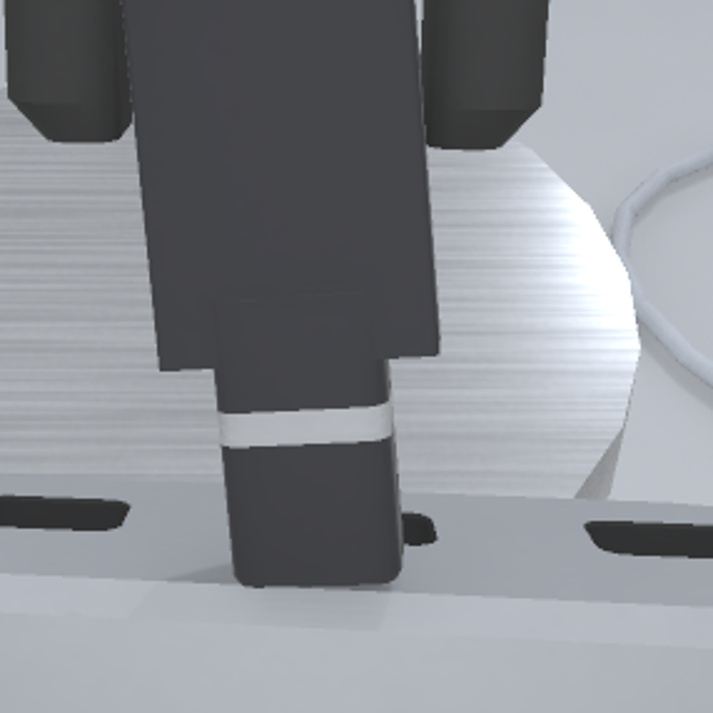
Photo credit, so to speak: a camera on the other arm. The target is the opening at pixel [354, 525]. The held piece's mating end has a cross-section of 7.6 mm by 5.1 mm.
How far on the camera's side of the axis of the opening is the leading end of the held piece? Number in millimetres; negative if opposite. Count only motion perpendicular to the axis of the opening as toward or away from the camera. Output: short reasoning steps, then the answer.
Tip at [320, 566], opening at [354, 525]
Gap along the axis ≈ 0.6 mm
Pushed straight in, it lands at [320, 578]
Its miss has a component of 53.9 px toward the camera
Scale that way ≈ 6.44 px/mm
Offset = 53.9 / 6.44 = 8.4 mm
Answer: 8.4
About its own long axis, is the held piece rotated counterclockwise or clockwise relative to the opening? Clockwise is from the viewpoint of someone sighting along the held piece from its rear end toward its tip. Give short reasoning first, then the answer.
Across its tip, its midline runs from [238, 568] to [403, 564]
Matched to the opening, that would run from [238, 571] to [403, 561]
So it's rolled about 5° clockwise
Answer: clockwise
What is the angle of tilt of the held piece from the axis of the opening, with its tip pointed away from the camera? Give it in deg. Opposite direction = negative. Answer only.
2
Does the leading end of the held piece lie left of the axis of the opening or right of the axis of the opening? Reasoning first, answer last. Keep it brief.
Tip at [320, 566], opening at [354, 525]
Gap along the axis ≈ 0.6 mm
Pushed straight in, it lands at [320, 578]
Its miss has a component of 32.8 px left
Scale that way ≈ 20.53 px/mm
Offset = 32.8 / 20.53 = 1.6 mm
Answer: left
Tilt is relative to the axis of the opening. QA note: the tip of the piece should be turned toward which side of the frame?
Left
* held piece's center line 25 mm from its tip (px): [271, 19]
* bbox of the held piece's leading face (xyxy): [230, 544, 405, 589]
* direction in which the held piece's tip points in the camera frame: [0.10, 0.99, 0.13]
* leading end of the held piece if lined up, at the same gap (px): [354, 515]
